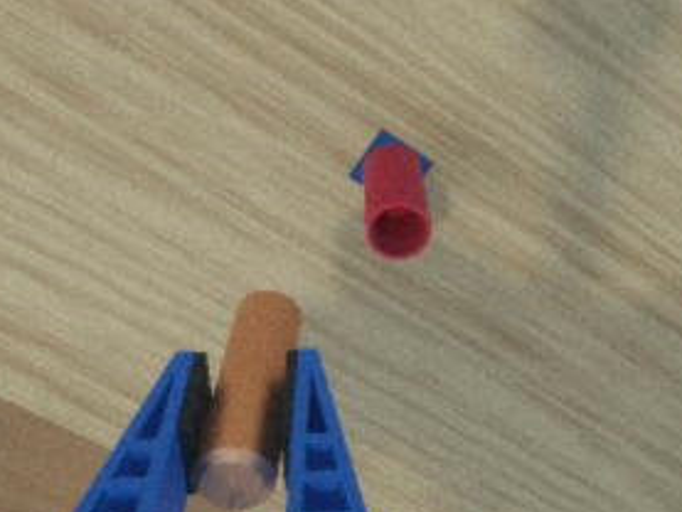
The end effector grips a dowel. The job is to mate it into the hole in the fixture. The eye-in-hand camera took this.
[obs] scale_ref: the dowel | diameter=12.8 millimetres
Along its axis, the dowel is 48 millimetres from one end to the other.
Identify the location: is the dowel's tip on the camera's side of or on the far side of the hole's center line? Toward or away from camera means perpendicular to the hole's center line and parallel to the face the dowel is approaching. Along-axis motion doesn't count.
Camera's side
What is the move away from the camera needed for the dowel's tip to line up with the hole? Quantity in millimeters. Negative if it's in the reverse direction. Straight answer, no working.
4.2
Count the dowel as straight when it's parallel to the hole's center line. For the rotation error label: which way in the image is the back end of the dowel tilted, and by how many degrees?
Left, 2°
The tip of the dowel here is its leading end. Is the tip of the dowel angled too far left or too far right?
Too far right
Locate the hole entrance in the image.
[398, 232]
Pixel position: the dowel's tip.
[269, 313]
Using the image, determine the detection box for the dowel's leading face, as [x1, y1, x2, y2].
[244, 292, 294, 334]
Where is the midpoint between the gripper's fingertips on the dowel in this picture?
[250, 383]
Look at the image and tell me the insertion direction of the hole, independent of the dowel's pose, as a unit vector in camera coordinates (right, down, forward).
[-0.09, -0.50, 0.86]
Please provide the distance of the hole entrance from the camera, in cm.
22.0 cm
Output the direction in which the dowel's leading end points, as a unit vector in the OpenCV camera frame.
[-0.05, -0.50, 0.86]
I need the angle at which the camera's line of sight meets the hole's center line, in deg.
28°
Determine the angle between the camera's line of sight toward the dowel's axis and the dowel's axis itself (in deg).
34°
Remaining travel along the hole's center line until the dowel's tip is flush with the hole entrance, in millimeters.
43.0 mm
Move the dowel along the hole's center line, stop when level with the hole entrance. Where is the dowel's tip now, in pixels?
[283, 214]
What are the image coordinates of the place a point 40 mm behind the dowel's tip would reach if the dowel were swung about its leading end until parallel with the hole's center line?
[250, 451]
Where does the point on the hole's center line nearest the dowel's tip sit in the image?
[408, 332]
